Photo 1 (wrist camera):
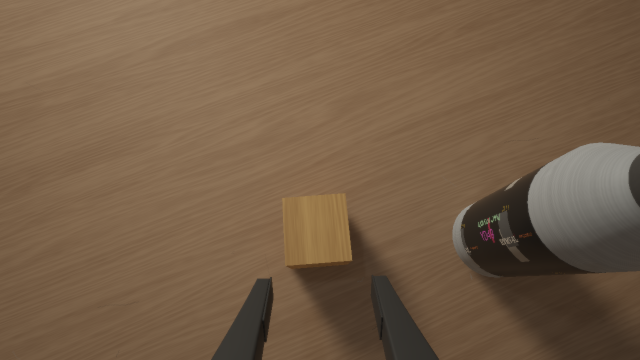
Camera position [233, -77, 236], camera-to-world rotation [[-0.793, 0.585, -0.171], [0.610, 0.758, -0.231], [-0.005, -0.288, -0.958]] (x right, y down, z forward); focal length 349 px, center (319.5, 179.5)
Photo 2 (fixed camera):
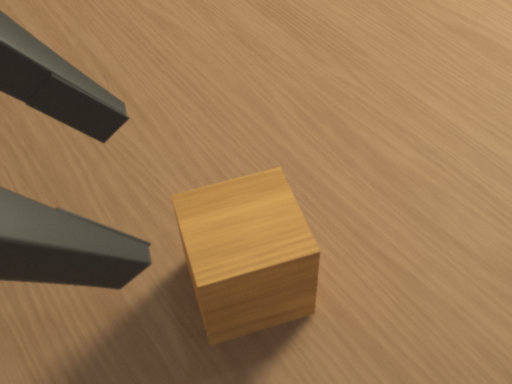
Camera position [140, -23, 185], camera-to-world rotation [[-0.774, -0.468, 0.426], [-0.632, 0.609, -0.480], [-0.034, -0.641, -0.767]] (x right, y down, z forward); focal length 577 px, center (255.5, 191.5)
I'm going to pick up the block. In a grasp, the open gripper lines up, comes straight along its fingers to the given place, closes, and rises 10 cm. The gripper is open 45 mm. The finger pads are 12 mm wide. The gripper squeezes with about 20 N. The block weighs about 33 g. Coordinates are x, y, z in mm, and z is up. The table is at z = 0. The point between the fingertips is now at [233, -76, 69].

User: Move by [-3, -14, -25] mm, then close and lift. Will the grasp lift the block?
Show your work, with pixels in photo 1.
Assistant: Open fingertips: [268, 261] and [352, 259]
Their height above the table: 44 mm
Way in: clear.
Between the pads: nothing. They close 3 mm short of it.
Answer: No.

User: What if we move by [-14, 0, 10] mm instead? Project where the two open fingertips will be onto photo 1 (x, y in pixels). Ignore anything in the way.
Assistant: [296, 266] and [399, 264]

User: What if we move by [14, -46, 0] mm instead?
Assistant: [194, 227] and [287, 225]
